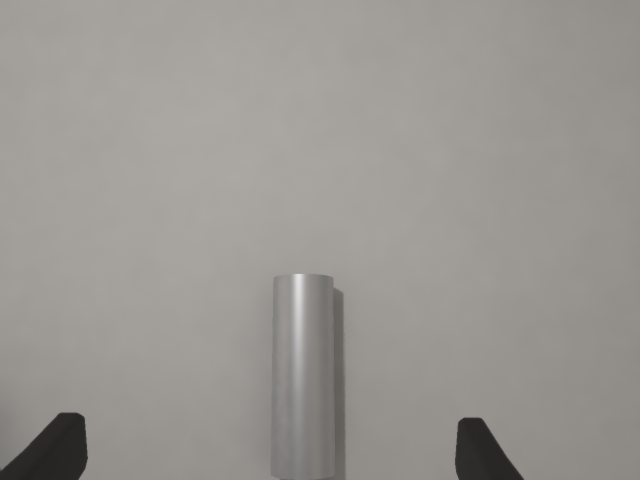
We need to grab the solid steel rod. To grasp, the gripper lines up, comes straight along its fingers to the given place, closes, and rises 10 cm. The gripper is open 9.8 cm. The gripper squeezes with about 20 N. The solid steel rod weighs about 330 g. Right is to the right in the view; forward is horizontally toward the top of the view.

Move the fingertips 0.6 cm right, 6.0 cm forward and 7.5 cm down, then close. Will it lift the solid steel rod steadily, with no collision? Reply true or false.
false
